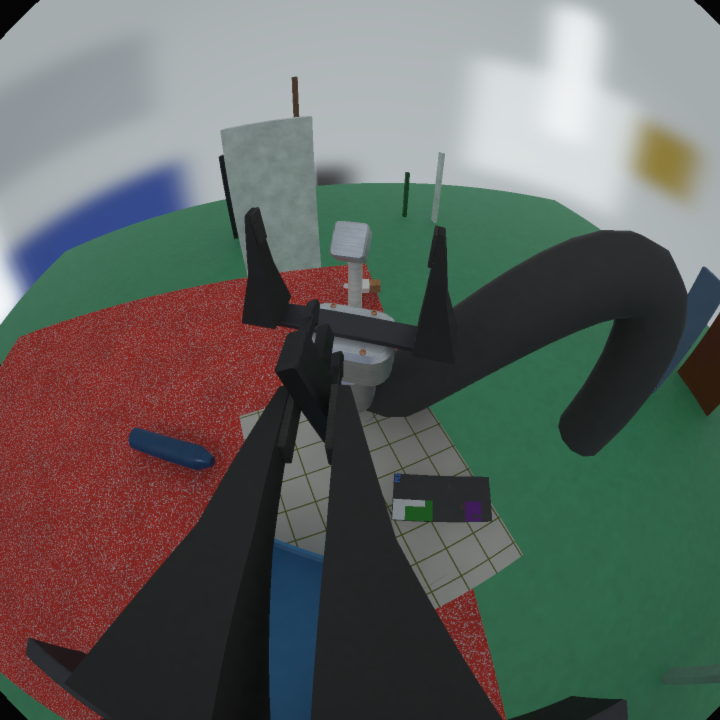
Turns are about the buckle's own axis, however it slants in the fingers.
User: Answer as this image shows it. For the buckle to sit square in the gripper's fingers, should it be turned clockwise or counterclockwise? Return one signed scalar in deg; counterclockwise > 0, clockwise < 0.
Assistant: -17
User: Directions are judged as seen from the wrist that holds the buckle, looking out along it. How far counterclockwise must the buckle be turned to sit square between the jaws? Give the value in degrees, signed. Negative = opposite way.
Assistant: -17
